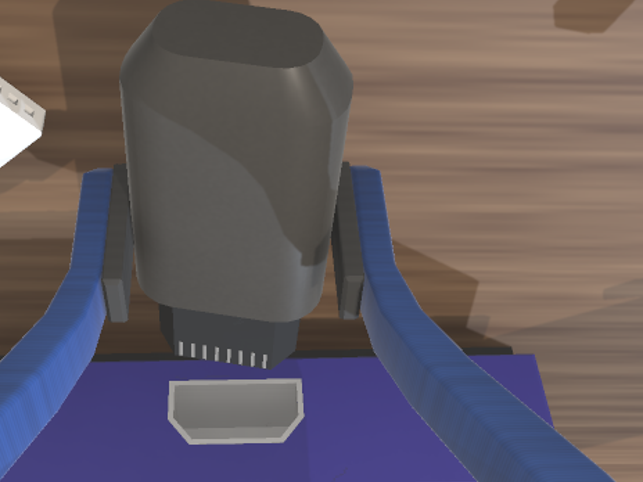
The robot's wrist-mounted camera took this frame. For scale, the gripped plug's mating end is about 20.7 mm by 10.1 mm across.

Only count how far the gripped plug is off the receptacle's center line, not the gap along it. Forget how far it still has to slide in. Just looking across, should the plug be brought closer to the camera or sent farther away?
farther away

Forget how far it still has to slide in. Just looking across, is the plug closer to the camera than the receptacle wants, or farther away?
closer

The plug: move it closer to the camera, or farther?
Farther

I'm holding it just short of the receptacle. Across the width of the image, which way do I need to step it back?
To the right.

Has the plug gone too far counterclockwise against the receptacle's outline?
No

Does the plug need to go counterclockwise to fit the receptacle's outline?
Yes

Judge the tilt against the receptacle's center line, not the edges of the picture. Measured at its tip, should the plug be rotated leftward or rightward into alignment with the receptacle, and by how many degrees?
Rightward, 2°

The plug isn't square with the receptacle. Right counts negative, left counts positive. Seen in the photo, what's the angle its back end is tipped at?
-2°
